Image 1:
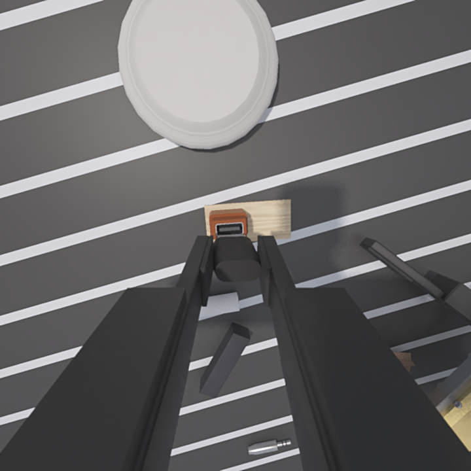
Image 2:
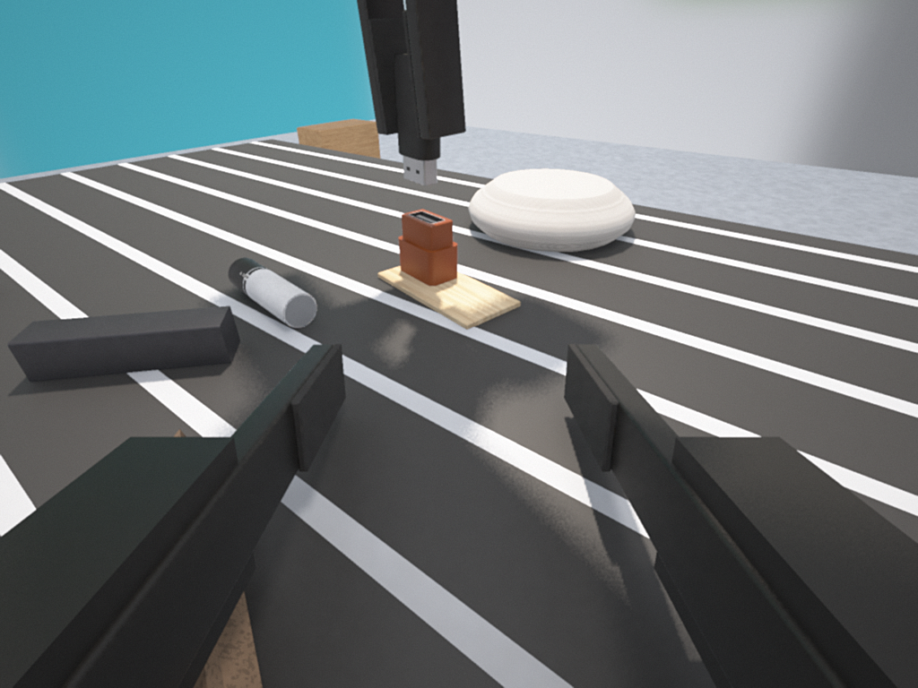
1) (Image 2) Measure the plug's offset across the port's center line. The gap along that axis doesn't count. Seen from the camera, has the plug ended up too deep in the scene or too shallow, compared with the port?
Too shallow
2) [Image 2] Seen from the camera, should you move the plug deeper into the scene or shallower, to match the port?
Deeper
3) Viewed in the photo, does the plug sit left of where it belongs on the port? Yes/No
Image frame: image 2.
Yes
